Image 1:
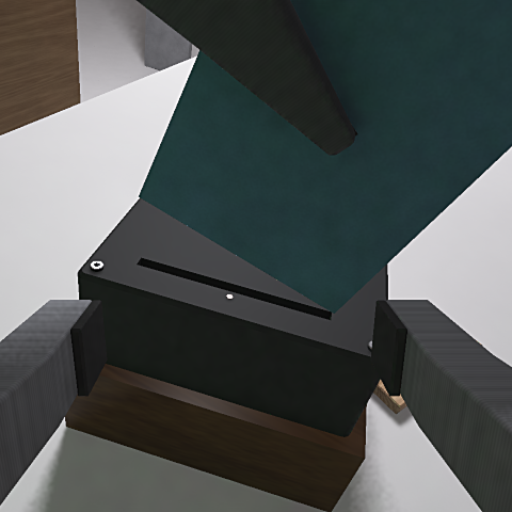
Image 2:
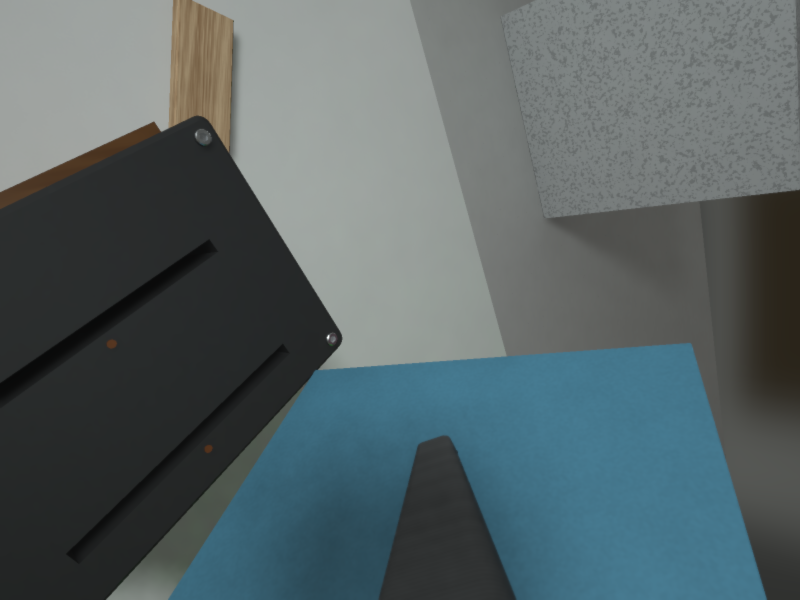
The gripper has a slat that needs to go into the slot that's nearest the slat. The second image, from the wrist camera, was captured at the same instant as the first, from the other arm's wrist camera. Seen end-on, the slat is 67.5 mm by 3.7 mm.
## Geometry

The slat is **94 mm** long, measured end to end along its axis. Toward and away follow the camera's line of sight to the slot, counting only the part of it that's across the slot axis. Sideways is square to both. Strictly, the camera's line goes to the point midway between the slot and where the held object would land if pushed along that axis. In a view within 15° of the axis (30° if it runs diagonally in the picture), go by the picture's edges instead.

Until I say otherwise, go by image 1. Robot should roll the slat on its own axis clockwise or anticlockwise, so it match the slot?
anticlockwise
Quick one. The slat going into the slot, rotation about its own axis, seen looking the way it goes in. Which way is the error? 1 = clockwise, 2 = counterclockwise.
1
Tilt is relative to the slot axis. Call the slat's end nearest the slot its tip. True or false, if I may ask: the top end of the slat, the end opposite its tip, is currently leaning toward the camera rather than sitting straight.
True
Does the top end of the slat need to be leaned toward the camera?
No
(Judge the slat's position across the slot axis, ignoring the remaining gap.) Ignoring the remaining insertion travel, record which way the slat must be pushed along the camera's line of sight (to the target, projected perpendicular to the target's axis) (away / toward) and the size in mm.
Away, 7 mm
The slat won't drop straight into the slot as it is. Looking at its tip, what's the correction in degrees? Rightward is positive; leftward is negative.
+18°
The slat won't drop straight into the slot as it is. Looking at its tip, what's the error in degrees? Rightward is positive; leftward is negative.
-18°
